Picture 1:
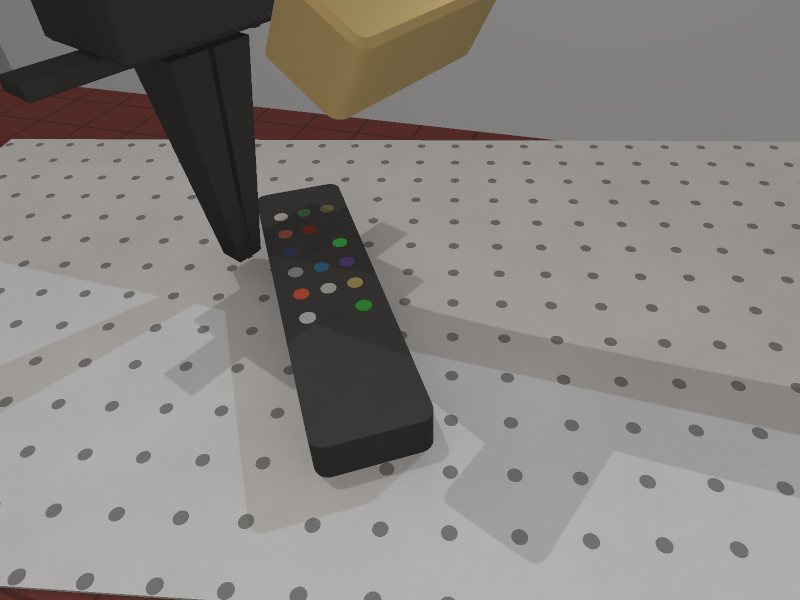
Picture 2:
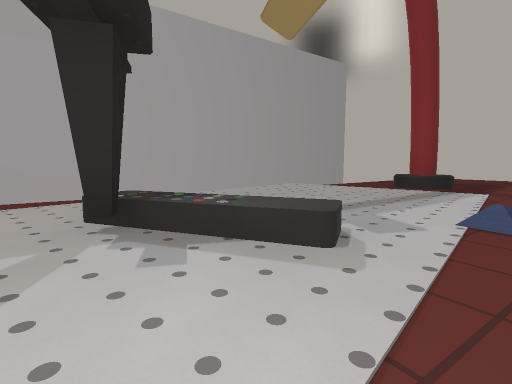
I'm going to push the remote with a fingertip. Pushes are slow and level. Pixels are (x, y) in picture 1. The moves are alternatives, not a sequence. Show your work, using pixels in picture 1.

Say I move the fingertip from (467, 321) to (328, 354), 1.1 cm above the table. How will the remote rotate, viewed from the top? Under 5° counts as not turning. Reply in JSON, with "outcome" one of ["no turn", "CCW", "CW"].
Center of mass: (329, 298)
Looking along the push, its line passes 3.6 cm left of the center of mass.
Pushing on the left turns it clockwise.
Answer: {"outcome": "CW"}

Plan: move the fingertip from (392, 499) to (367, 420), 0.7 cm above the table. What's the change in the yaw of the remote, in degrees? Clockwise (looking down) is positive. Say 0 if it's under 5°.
Center of mass: (329, 298)
The line of the push goes through the center of mass.
That leaves almost no lever to turn it.
Answer: 0

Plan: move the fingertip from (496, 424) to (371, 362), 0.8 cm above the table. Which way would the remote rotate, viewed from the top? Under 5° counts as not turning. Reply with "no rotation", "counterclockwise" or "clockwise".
Center of mass: (329, 298)
Looking along the push, its line passes 2.0 cm left of the center of mass.
Pushing on the left turns it clockwise.
Answer: clockwise

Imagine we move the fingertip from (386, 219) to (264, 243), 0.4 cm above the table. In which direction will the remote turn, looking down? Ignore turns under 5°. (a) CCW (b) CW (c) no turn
Center of mass: (329, 298)
Looking along the push, its line passes 6.0 cm right of the center of mass.
Pushing on the right turns it counterclockwise.
Answer: a

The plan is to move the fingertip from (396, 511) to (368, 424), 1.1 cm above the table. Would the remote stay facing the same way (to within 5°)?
Center of mass: (329, 298)
The line of the push goes through the center of mass.
That leaves almost no lever to turn it.
Answer: Yes.
